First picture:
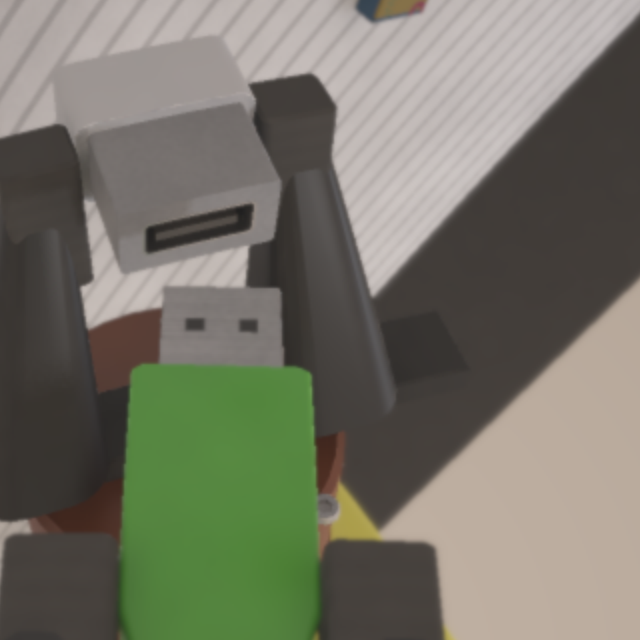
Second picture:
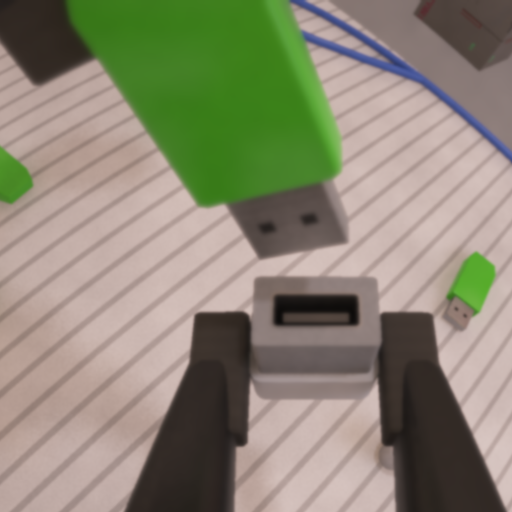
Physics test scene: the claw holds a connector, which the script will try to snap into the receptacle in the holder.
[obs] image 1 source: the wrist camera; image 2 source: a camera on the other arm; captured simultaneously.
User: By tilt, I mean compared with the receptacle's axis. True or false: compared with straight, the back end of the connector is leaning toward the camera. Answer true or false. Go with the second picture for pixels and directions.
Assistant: false
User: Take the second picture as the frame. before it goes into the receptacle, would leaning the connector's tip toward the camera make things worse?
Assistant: yes
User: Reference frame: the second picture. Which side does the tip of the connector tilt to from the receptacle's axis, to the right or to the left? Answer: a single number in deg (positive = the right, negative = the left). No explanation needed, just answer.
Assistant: +19
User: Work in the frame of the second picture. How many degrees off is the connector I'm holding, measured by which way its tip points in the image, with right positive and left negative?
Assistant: 19°
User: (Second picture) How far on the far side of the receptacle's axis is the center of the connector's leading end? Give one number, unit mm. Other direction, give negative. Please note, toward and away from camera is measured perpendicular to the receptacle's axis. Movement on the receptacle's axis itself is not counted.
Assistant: +4.0
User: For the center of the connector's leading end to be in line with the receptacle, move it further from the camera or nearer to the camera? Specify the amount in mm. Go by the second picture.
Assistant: 4.0 mm nearer
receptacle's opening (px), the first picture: (199, 228)
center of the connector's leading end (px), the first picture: (221, 299)
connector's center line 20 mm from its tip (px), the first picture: (219, 453)
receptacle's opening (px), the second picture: (316, 309)
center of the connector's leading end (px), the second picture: (304, 239)
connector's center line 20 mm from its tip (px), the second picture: (242, 119)
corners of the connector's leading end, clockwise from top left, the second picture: (262, 235), (349, 218), (349, 244), (259, 261)
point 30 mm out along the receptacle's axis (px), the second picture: (324, 182)
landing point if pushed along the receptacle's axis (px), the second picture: (303, 285)
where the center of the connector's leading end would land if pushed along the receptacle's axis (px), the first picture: (184, 209)
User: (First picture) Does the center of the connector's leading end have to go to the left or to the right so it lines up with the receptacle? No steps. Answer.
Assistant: right
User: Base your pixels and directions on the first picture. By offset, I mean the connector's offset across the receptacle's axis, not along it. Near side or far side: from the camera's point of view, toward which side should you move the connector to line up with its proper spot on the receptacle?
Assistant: Far side
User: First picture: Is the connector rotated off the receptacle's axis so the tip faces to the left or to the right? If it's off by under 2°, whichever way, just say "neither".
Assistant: right
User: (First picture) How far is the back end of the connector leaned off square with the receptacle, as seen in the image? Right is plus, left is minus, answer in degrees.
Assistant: -16°
